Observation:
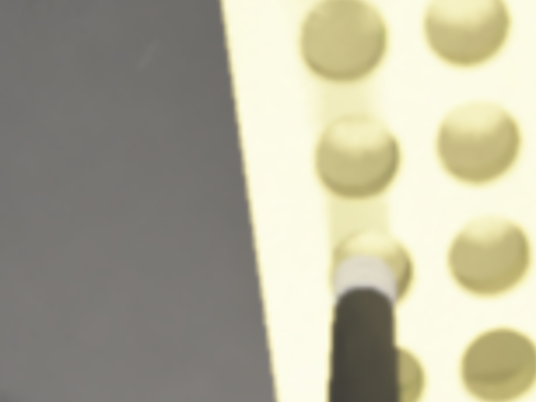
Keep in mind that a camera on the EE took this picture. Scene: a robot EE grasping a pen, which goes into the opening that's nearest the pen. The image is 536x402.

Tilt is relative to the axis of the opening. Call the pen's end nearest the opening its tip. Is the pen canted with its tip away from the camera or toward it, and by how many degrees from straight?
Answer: Tip away from the camera, 2°

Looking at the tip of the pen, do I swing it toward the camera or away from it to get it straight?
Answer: Toward

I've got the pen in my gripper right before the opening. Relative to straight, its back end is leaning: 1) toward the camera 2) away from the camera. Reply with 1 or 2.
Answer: 1

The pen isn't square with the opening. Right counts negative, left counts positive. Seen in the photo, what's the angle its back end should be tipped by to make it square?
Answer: -6°

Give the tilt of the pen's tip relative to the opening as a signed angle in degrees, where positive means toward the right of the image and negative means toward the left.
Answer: +6°

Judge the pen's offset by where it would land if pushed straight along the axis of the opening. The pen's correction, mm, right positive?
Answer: 1.4 mm

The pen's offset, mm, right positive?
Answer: -1.4 mm

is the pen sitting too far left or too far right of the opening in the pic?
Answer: too far left
